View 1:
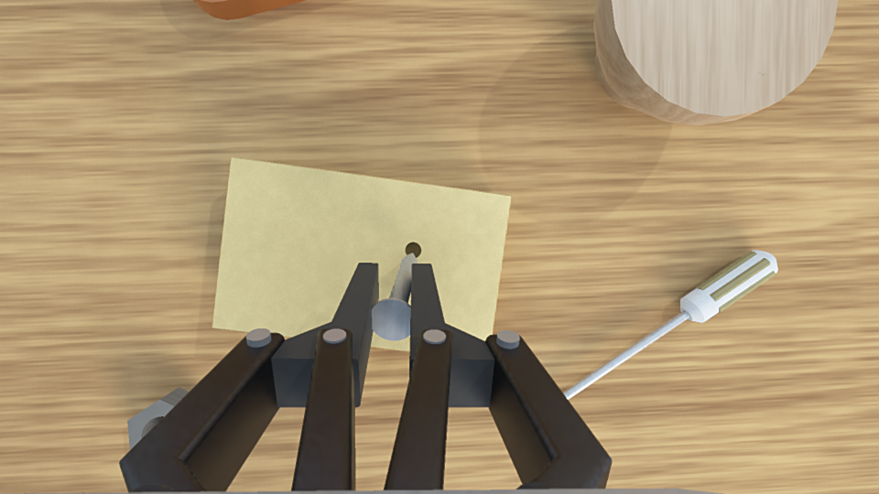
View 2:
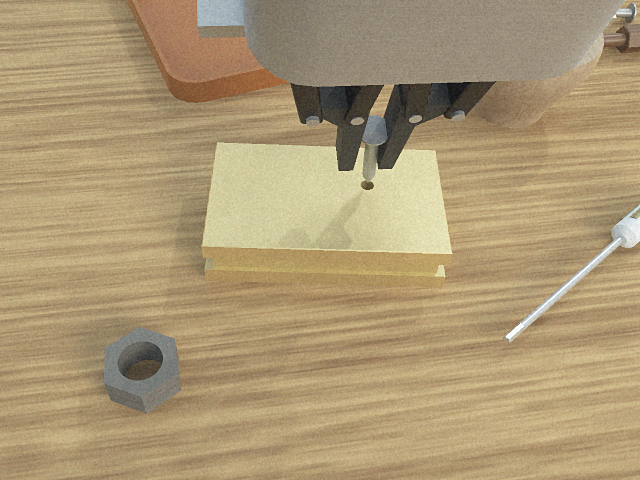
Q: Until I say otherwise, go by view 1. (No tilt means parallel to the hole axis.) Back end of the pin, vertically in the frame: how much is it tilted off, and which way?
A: 19°, down
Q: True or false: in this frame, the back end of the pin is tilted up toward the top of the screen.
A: False
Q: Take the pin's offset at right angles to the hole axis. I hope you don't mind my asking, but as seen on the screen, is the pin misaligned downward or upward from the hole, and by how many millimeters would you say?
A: Downward, 1.2 mm
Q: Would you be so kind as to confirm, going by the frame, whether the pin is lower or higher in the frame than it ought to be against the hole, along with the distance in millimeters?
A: Lower, 1.2 mm
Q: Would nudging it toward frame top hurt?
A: No
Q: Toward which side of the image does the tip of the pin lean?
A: Right
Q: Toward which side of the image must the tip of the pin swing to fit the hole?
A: Left
